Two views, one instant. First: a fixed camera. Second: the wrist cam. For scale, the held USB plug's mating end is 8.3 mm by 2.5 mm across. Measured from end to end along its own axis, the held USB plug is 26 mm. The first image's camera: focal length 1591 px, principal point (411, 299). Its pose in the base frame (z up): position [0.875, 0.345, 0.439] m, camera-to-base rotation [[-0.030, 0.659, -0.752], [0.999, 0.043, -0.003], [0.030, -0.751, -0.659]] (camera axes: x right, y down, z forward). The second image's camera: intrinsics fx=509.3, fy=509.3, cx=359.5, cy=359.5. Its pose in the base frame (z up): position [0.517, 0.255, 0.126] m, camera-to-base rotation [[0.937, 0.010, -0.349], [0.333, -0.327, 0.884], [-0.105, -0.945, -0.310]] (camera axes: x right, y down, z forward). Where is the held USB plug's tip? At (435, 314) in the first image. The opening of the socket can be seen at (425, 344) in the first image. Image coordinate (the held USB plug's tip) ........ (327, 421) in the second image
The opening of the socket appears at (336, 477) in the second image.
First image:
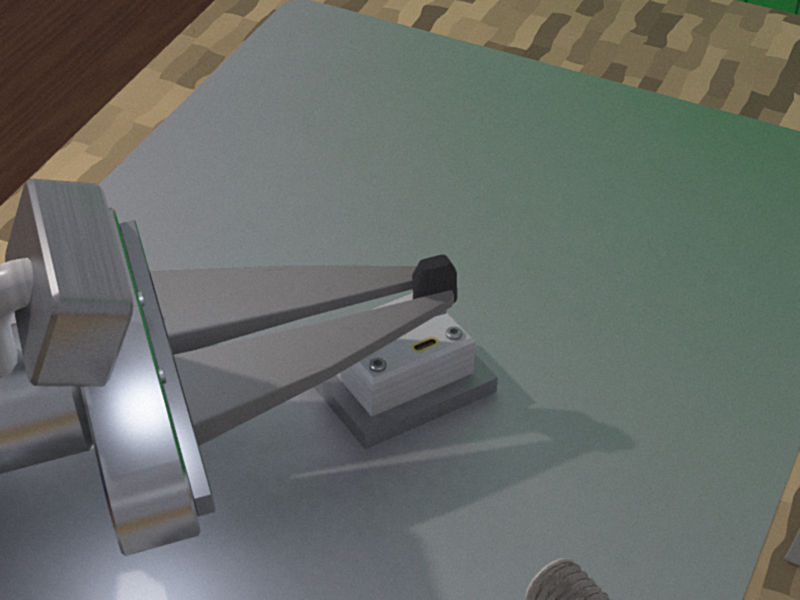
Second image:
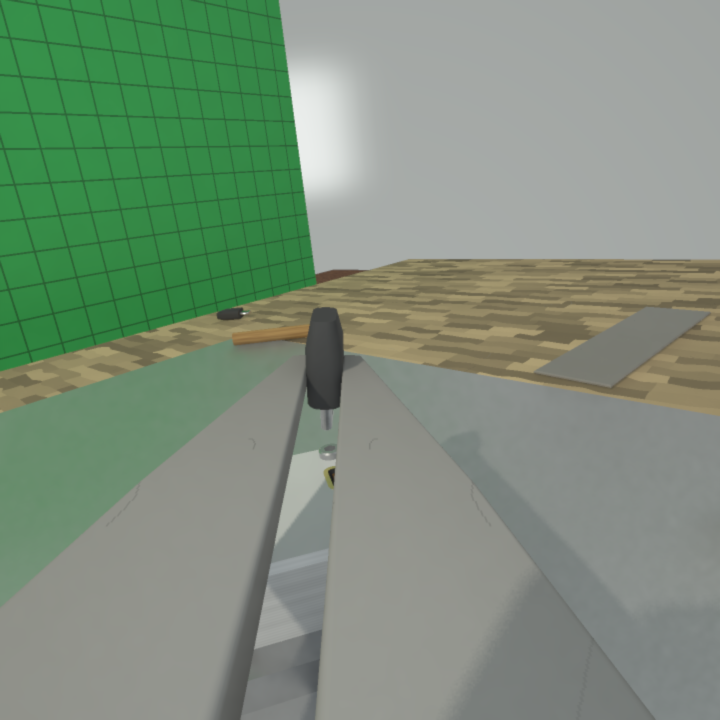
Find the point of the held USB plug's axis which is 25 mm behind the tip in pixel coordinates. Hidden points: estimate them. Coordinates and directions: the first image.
(434, 264)

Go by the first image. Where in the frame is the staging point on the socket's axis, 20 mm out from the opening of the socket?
(427, 301)

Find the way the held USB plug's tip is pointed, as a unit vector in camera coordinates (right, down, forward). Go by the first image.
[0.03, 0.66, 0.75]

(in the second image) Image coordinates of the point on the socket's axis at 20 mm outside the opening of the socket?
(325, 398)

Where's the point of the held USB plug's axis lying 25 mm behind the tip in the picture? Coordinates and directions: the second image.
(324, 319)

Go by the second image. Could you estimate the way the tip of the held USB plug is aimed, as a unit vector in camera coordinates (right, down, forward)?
[0.00, 0.92, 0.40]

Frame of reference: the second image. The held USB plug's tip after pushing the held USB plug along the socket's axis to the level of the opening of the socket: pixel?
(334, 469)

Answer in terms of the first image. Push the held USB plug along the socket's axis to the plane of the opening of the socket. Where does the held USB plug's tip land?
(434, 341)

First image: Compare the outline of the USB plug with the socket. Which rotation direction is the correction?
Counterclockwise

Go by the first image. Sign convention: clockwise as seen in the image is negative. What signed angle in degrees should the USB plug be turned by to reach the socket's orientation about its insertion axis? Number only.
15

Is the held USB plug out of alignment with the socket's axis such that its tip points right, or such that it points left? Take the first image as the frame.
right

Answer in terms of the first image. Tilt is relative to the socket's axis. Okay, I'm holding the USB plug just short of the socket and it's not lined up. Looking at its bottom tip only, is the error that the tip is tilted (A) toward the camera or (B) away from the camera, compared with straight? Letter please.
B

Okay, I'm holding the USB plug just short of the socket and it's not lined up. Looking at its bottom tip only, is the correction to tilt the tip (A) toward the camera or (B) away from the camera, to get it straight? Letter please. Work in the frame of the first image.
A

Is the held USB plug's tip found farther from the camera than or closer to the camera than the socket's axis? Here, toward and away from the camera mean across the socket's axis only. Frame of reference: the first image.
farther

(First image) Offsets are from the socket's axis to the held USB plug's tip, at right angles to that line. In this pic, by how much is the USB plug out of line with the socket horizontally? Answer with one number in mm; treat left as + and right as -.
-3.1 mm

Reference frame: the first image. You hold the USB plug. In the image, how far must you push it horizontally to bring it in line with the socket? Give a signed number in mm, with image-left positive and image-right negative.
+3.1 mm

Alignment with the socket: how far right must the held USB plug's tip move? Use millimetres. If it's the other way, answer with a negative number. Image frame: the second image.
0.3
